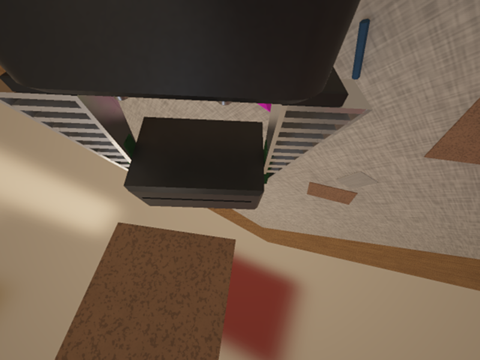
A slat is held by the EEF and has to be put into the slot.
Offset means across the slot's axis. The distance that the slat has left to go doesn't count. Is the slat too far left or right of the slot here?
left

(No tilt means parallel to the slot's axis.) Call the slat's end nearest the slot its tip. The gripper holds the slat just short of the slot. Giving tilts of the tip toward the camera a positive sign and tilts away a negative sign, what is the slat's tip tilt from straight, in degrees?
-3.7°

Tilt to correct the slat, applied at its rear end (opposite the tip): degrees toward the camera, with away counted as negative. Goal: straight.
-3.7°

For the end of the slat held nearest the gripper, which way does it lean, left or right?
left

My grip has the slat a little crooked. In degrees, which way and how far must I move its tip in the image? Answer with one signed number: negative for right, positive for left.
7.6°

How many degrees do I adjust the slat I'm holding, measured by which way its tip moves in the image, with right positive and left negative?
-7.6°
